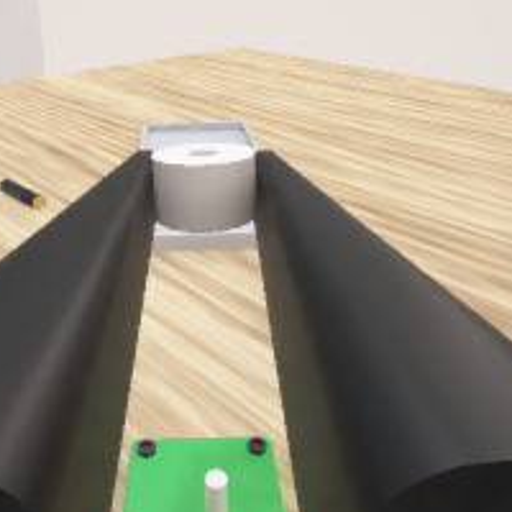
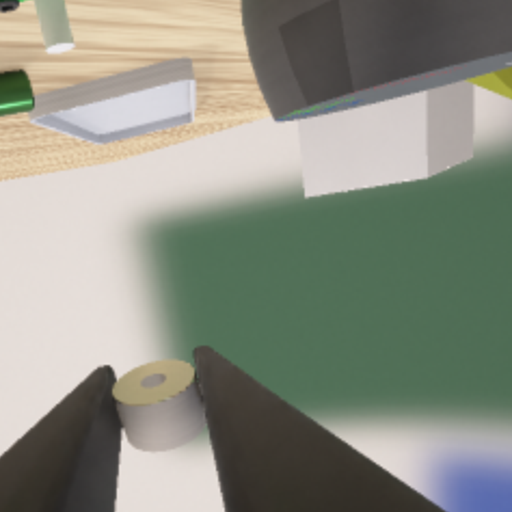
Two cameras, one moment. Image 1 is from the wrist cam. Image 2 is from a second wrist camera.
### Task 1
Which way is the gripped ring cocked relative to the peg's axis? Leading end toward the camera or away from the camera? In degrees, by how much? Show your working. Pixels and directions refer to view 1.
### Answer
If it were straight, the gripped ring would be seen about 65° from end-on
It's seen about 72° from end-on
Its tail end leans 72 - 65 = 7° away from the camera, so its leading end points toward the camera
Final answer: Toward, 7 degrees
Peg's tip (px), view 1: [216, 478]
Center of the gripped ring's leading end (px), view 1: [206, 216]
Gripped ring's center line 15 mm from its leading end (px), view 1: [203, 153]
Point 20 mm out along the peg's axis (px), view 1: [216, 421]
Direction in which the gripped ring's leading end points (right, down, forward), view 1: [0.04, 0.97, 0.25]
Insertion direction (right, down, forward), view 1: [0.00, 0.93, 0.36]
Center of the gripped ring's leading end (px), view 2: [153, 380]
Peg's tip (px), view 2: [60, 48]
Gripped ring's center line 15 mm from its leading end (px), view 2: [166, 425]
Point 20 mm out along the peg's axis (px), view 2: [85, 152]
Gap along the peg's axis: 77.5 mm
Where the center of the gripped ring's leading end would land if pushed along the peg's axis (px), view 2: [76, 49]
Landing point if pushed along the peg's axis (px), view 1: [205, 467]
